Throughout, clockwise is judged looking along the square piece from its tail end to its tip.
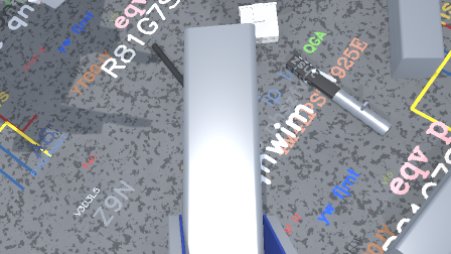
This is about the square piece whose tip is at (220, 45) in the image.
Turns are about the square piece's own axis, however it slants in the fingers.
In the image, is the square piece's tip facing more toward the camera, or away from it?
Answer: Away
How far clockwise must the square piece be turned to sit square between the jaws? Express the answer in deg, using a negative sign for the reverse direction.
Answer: 10
